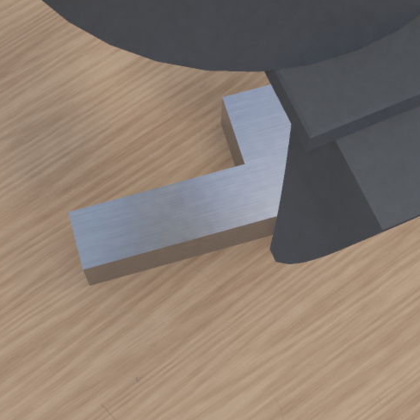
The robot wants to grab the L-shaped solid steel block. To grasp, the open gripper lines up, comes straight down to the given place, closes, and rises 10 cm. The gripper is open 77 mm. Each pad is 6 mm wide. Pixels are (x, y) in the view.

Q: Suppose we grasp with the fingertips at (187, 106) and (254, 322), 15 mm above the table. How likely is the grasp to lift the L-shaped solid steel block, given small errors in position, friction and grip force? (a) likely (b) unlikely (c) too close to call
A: a
